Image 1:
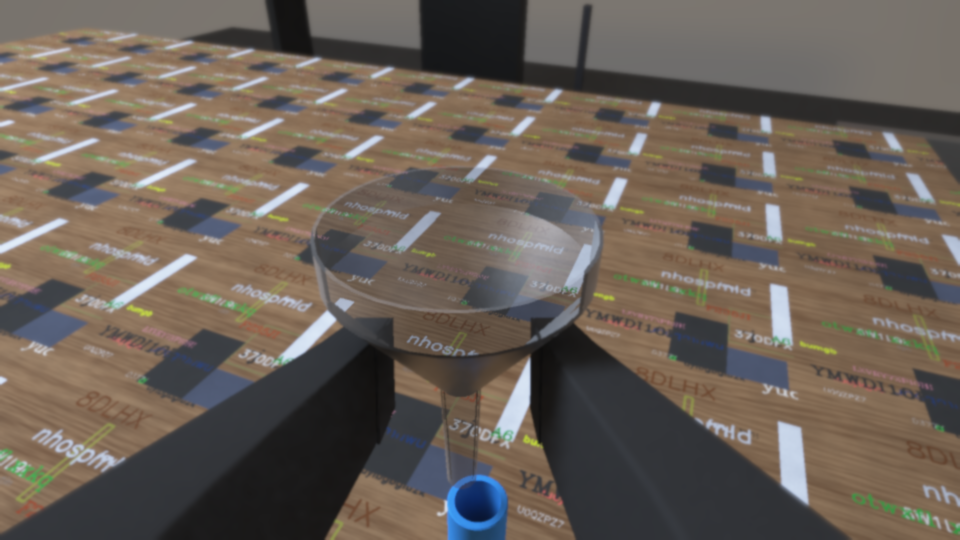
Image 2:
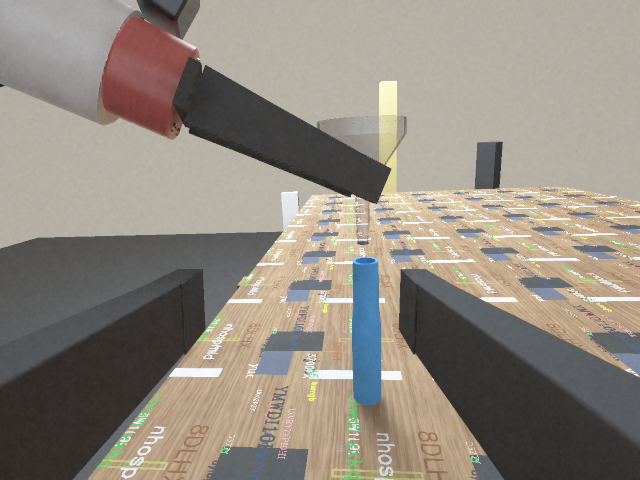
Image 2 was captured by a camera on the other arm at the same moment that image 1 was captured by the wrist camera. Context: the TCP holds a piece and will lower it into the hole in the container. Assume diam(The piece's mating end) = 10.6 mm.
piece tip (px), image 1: [462, 476]
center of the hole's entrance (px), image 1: [477, 500]
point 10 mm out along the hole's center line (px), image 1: [478, 480]
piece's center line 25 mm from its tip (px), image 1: [461, 418]
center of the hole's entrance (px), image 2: [365, 260]
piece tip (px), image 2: [363, 243]
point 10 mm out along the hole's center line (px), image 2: [365, 247]
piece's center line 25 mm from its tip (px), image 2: [362, 208]
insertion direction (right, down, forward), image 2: [0.05, 0.97, 0.24]
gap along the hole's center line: 11.4 mm
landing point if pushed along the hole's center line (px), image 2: [363, 258]
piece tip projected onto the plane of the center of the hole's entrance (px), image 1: [462, 499]

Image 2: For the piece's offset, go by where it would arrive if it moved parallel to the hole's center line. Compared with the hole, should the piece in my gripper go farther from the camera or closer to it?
It should go closer to the camera.

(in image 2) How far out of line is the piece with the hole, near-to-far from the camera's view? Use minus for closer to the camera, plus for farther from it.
+4.6 mm

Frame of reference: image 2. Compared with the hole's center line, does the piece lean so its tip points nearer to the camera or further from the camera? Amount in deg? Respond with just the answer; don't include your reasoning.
0.5 degrees nearer
